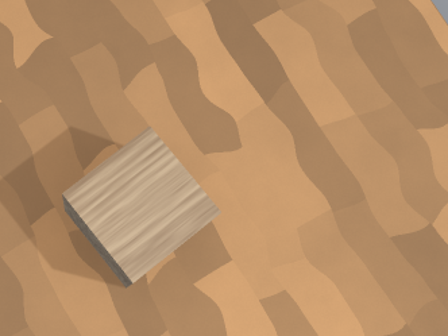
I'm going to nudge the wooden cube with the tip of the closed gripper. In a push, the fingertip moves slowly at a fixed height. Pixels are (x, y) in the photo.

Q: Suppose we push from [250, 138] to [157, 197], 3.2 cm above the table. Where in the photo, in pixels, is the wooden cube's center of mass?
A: [137, 211]

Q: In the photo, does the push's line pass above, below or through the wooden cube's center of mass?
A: Through it

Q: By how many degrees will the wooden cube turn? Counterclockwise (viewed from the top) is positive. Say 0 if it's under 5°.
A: 0
